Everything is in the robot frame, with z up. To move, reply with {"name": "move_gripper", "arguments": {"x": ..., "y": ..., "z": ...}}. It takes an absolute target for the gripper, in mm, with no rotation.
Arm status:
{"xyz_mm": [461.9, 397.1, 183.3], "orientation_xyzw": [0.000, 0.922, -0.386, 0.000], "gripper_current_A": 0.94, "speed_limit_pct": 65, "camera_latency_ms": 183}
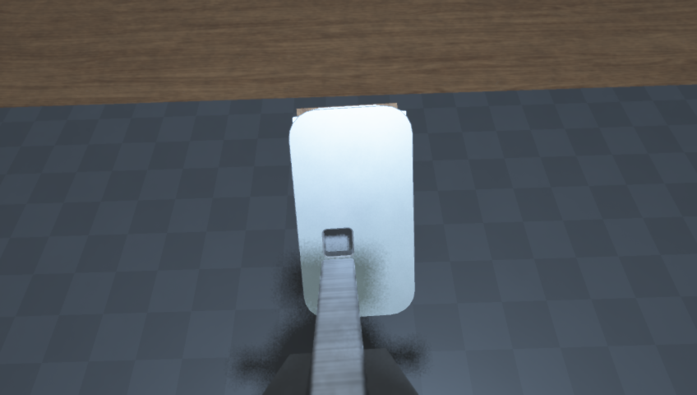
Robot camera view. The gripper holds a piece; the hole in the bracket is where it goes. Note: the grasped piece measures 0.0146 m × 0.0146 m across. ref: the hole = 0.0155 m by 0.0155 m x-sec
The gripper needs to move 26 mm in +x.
{"name": "move_gripper", "arguments": {"x": 487.9, "y": 397.1, "z": 183.3}}
